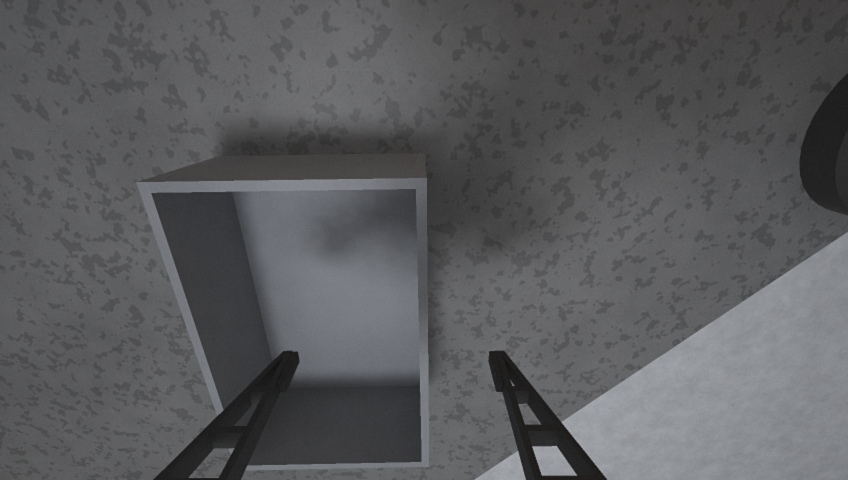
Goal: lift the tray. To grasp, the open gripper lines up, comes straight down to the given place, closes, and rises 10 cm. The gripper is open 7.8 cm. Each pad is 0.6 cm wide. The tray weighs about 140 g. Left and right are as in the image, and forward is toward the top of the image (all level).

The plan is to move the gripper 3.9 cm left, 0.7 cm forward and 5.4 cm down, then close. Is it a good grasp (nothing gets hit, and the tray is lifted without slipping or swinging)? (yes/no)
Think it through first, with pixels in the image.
Open fingertips: (257, 278) and (400, 278)
Their height above the table: 1.3 cm
Way in: a finger hits the tray at (197, 332).
Answer: no

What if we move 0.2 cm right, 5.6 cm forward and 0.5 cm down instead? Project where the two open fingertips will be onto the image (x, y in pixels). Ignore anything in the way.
(286, 223) and (502, 223)

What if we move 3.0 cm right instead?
(372, 355) and (560, 354)

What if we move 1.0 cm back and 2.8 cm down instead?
(320, 331) and (476, 331)
